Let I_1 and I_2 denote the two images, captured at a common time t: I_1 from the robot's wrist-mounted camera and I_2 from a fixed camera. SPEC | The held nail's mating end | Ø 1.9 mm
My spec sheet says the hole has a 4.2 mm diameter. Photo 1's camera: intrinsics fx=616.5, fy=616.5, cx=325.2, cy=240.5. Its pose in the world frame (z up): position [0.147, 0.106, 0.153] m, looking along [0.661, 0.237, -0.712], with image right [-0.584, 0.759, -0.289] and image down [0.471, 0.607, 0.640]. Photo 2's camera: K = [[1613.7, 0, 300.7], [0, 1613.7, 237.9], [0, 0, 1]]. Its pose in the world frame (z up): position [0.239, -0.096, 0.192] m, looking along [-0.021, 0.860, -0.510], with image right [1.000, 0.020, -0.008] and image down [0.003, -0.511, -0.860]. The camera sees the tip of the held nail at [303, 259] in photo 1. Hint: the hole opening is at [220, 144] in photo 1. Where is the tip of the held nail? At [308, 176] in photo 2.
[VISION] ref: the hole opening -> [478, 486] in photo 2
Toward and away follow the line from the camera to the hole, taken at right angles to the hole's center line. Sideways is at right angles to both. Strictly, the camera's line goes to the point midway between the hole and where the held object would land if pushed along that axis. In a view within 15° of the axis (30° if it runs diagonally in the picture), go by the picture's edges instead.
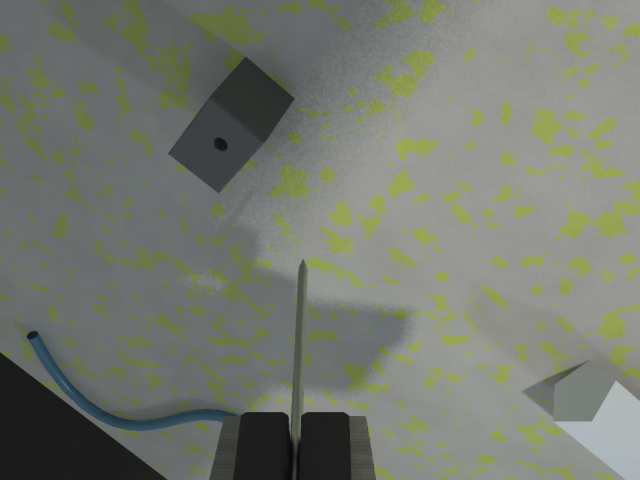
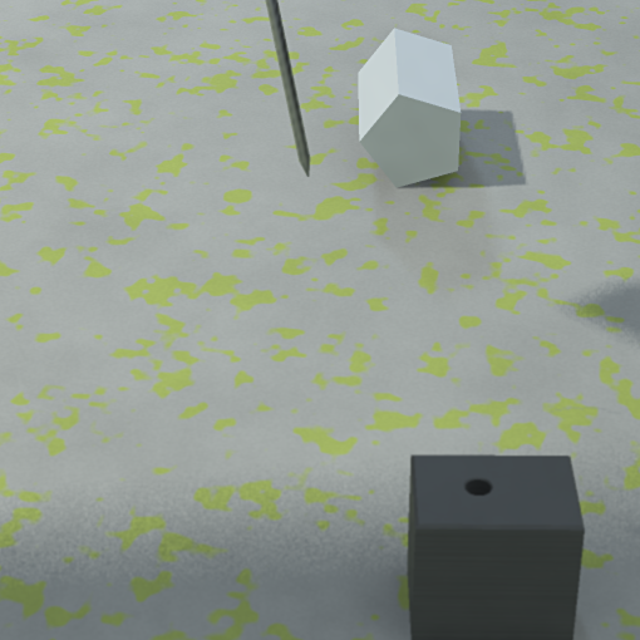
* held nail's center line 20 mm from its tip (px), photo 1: [300, 334]
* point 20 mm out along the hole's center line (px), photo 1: [187, 186]
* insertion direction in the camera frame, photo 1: [0.29, -0.64, 0.71]
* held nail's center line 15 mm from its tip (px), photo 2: [289, 87]
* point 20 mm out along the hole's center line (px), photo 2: [484, 385]
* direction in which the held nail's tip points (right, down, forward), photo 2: [0.20, 0.93, 0.30]
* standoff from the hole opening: 42.0 mm
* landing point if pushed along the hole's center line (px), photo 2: [309, 387]
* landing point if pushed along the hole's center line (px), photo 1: [355, 150]
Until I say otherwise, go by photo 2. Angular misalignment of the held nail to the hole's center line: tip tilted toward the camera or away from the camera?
toward
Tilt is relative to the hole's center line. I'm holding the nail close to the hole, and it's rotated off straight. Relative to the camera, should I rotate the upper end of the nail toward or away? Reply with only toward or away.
toward
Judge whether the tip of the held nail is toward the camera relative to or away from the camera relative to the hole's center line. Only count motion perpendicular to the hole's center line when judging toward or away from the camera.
away
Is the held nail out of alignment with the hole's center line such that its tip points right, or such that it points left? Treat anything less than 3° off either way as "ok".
right
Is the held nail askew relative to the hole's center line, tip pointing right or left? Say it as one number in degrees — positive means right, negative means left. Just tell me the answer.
12
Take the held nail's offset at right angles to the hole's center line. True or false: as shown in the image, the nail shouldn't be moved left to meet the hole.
True
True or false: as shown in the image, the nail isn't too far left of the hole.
False
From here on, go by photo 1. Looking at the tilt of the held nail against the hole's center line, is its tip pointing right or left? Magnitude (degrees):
left, 14°
